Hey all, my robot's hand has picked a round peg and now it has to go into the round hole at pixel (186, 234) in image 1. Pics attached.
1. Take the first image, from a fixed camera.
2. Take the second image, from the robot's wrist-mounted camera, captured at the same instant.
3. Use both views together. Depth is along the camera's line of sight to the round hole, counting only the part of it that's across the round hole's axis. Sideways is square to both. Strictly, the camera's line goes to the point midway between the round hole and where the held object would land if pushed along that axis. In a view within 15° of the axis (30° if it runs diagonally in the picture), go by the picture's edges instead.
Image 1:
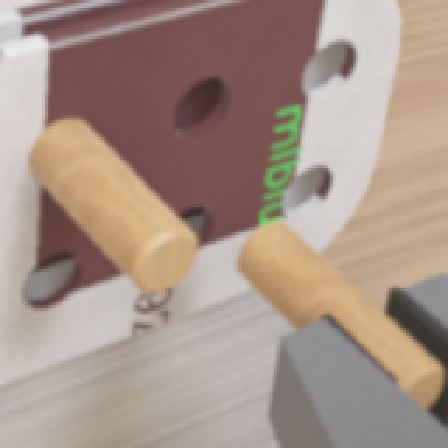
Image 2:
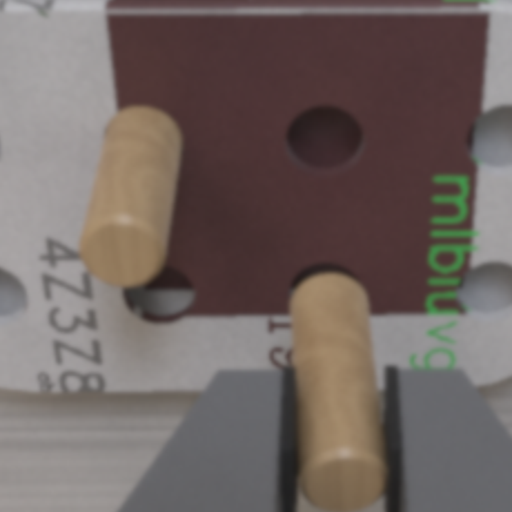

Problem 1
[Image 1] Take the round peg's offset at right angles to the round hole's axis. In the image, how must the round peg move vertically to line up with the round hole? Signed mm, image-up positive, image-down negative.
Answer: -6 mm

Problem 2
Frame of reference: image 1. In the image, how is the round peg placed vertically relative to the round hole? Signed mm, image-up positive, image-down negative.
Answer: +6 mm

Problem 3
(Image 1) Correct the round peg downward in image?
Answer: Yes

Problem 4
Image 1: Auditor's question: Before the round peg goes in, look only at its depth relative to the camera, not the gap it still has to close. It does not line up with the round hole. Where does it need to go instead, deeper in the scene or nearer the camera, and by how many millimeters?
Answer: Deeper in the scene, 7 mm

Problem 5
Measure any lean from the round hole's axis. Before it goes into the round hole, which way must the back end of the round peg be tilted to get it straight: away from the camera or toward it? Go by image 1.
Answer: The back end must be tilted 3° toward the camera.

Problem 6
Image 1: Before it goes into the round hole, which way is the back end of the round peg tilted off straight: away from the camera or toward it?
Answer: The back end is tilted 3° away from the camera.
